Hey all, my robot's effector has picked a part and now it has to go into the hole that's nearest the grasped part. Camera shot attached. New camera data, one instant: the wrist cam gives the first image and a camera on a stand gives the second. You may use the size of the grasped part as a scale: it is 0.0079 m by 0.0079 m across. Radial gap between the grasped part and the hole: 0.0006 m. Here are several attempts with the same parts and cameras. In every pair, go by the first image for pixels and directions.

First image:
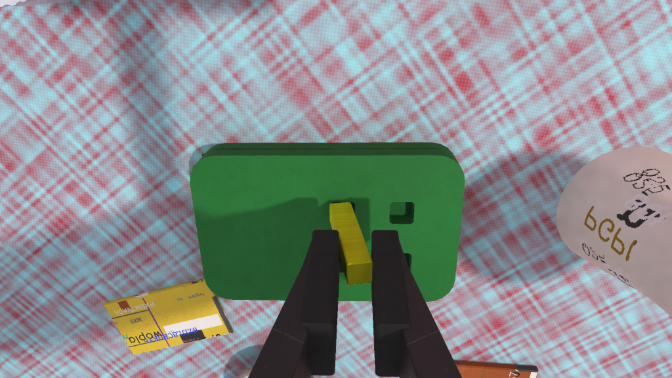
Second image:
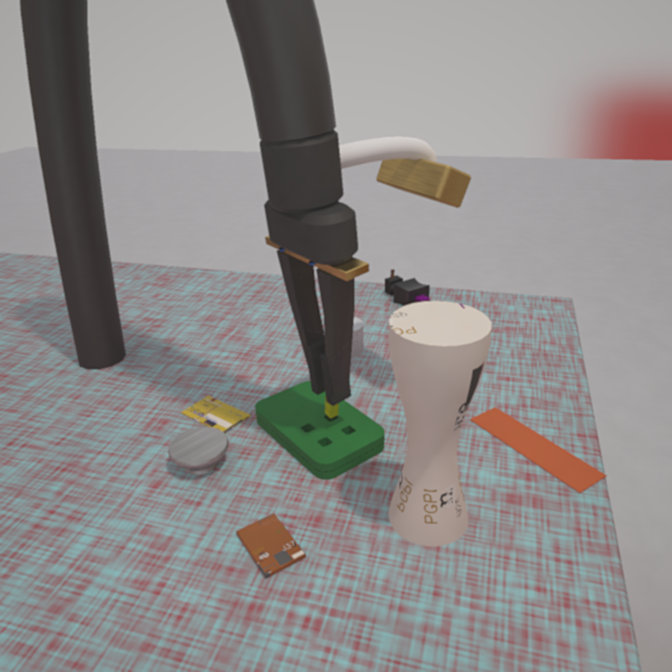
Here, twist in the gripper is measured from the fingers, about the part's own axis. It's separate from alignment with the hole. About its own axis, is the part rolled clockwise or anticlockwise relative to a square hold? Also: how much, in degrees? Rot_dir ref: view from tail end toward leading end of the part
0°
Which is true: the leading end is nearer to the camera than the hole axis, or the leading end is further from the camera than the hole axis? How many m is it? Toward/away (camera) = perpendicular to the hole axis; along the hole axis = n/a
Nearer, 0.0014 m
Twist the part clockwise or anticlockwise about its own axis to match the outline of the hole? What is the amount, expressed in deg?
0°
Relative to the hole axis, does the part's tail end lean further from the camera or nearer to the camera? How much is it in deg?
Further, 3°
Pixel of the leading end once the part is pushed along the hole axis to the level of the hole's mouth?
(340, 209)
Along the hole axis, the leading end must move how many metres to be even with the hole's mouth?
0.0020 m

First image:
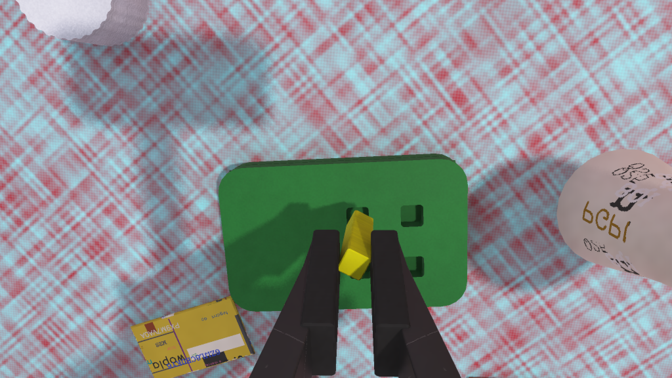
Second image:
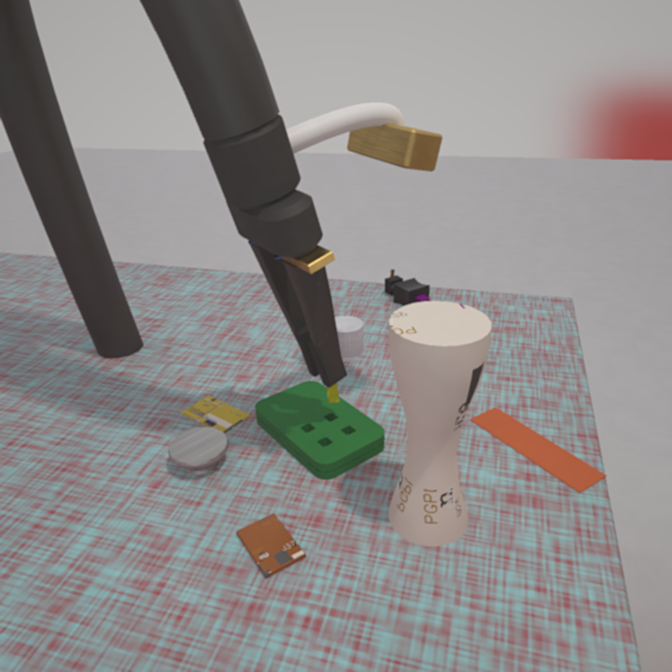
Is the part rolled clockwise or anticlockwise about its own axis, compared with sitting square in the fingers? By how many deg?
Clockwise, 27°
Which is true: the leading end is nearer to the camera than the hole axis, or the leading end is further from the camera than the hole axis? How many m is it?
Nearer, 0.0026 m
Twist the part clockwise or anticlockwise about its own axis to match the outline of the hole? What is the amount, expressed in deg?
Anticlockwise, 30°
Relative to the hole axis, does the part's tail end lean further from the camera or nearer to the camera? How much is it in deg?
Further, 3°
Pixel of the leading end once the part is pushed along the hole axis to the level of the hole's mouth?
(359, 211)
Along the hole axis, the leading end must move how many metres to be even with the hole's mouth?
0.0152 m
